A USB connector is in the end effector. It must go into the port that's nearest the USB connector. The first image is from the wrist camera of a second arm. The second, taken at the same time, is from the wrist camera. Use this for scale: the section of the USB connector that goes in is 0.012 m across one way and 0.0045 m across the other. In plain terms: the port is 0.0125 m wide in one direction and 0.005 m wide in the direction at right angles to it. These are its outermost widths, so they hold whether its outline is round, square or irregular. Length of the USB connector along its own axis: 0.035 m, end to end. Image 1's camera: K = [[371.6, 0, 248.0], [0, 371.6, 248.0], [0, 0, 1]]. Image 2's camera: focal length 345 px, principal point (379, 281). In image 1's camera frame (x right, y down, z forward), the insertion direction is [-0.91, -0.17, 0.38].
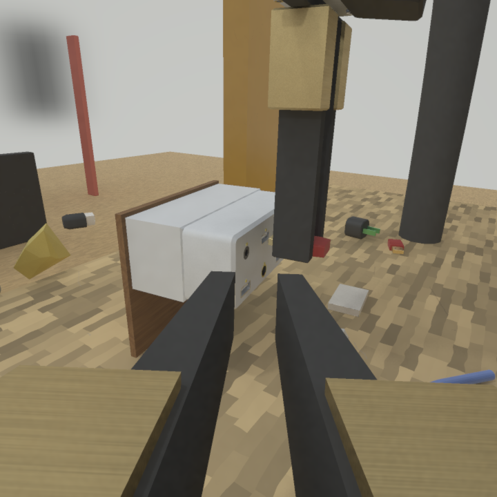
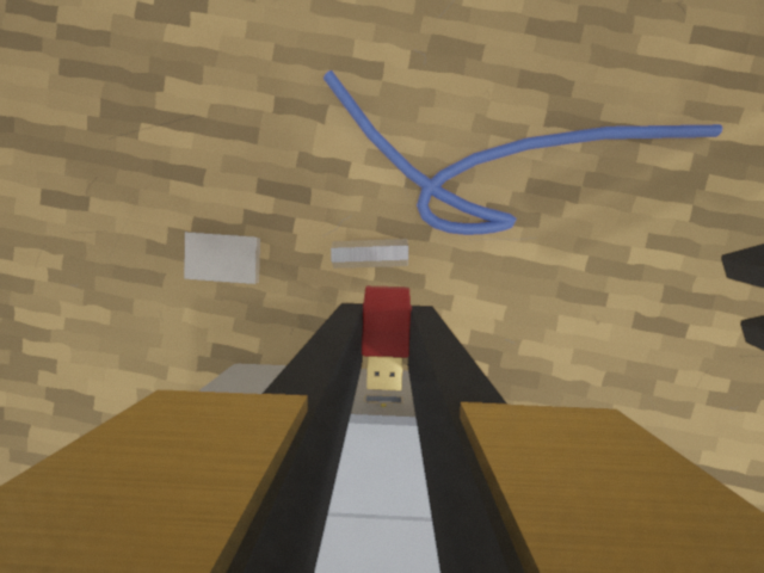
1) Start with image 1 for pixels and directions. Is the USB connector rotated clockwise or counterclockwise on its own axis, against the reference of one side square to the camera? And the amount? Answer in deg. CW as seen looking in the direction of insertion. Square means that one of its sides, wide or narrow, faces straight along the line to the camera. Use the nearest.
21° counterclockwise
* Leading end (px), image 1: (271, 238)
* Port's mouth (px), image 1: (265, 237)
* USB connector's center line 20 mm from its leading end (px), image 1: (302, 244)
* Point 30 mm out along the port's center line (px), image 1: (311, 245)
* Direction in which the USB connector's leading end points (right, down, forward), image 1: [-0.91, -0.17, 0.38]
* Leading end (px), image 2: (384, 387)
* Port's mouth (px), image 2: (383, 399)
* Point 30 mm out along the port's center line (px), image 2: (386, 315)
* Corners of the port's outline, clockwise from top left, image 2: (366, 395), (401, 396), (401, 403), (365, 401)
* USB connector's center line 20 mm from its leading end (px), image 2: (386, 331)
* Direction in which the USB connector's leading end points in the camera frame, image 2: [-0.03, 0.99, 0.10]
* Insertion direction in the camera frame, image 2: [-0.03, 0.99, 0.10]
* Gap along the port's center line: 4.2 mm
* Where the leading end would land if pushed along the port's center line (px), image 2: (383, 399)
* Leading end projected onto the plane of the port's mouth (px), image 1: (265, 237)
